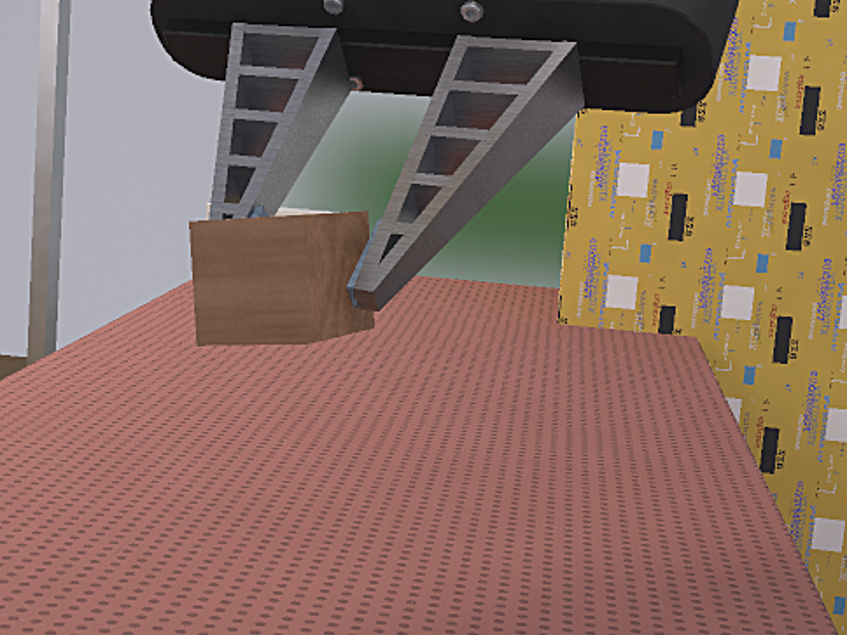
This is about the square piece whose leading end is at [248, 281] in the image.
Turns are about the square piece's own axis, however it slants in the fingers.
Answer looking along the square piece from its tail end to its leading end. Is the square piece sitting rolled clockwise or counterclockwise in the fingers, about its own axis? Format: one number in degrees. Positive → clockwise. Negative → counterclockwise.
9

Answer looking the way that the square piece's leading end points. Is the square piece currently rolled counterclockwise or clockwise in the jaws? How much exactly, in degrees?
9° clockwise

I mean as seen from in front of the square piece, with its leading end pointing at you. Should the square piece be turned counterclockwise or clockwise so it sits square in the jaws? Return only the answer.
Clockwise
